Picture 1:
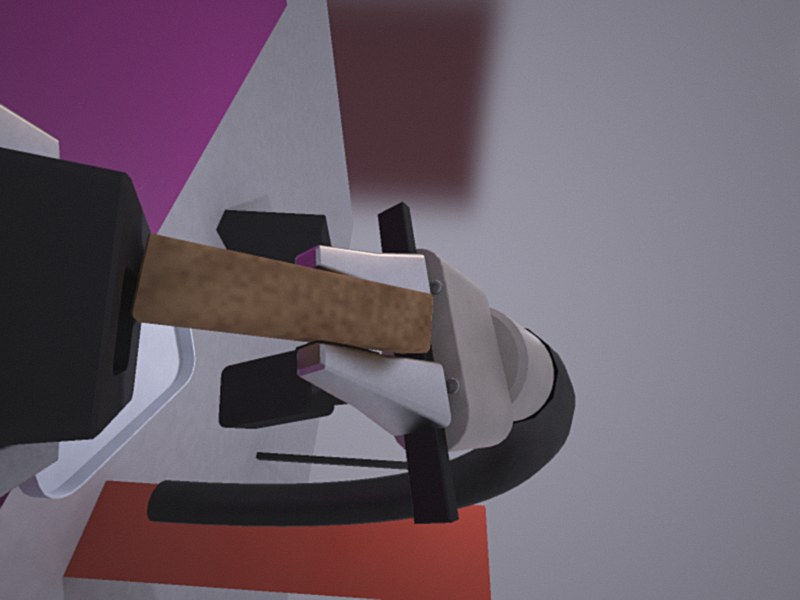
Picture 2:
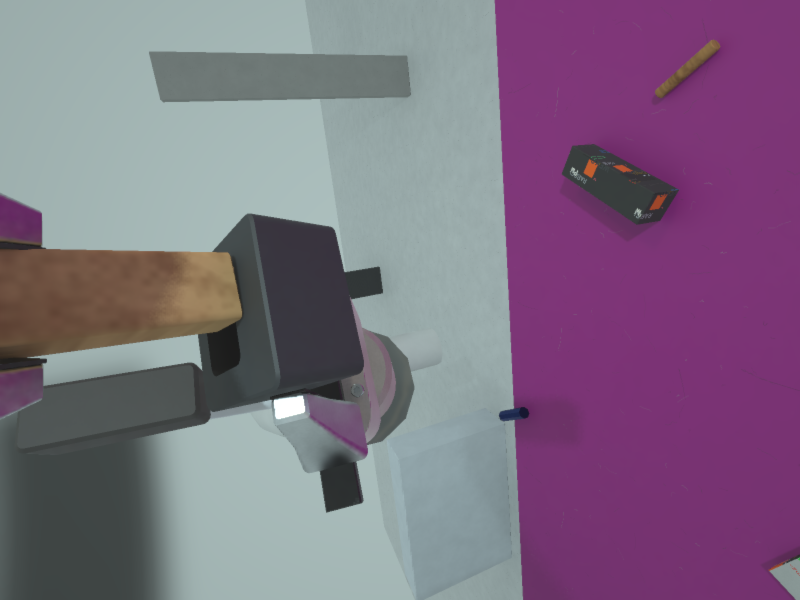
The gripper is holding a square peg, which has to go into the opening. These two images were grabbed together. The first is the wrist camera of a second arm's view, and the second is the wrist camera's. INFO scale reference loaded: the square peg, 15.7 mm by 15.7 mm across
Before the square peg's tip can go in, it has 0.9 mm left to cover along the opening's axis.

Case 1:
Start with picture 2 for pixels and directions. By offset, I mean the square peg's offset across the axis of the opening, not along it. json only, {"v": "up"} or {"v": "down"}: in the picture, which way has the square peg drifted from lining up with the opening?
{"v": "up"}

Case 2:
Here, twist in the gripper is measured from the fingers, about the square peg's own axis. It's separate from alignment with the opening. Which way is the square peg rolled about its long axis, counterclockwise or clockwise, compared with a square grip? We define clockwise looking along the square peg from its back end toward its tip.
counterclockwise
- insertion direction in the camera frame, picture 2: [0.69, -0.01, 0.73]

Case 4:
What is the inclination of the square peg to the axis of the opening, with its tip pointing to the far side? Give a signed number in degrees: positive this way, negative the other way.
3

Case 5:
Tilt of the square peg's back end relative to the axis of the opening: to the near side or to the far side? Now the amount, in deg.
3° to the near side

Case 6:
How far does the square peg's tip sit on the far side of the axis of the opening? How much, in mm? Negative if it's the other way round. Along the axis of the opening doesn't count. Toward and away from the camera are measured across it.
-4

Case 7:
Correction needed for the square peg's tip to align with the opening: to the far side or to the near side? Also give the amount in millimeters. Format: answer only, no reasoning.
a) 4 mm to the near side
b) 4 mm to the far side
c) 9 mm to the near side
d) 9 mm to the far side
b
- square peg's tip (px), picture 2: (222, 293)
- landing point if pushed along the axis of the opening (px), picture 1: (136, 279)
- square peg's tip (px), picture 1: (142, 279)

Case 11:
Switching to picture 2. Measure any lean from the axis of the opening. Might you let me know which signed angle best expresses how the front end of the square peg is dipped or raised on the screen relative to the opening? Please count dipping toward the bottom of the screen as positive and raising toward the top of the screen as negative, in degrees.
-4°

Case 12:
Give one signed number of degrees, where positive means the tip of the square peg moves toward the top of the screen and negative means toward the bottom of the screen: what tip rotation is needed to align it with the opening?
-4
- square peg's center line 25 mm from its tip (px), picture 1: (273, 301)
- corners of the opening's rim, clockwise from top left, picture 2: (203, 311), (230, 288), (241, 363), (212, 378)
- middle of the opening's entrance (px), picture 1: (126, 321)
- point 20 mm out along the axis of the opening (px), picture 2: (121, 342)
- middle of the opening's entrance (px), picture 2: (221, 335)
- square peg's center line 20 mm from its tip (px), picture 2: (120, 299)
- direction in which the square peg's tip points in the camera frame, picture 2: [0.65, -0.08, 0.76]

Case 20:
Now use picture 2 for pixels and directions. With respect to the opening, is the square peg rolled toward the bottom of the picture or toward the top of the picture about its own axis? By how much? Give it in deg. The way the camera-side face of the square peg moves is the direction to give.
3° down

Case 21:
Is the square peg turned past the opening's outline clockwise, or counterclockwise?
clockwise
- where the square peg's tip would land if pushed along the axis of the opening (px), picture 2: (226, 293)

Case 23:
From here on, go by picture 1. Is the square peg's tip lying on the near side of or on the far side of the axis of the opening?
far side

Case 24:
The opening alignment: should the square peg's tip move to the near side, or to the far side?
near side

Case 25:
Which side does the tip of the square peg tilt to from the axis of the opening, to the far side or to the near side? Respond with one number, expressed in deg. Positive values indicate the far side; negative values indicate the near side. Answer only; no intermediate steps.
-1
